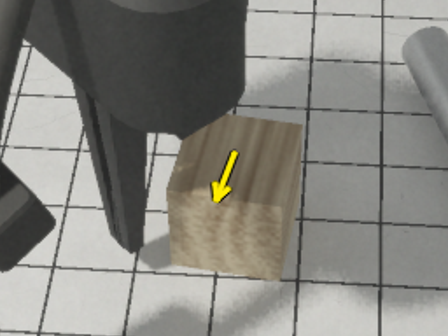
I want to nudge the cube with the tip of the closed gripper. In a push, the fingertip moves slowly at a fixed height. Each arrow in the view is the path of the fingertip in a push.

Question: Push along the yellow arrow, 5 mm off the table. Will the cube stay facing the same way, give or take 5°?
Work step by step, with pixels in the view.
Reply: The push goes from (234, 153) to (216, 199).
In the view, it goes mostly down.
The center of mass is at (236, 195). Projected to the push's height, it's at (236, 224).
The push's line passes left of the center of mass.
Pushing down, left of the center of mass, turns it counterclockwise.
Answer: No.
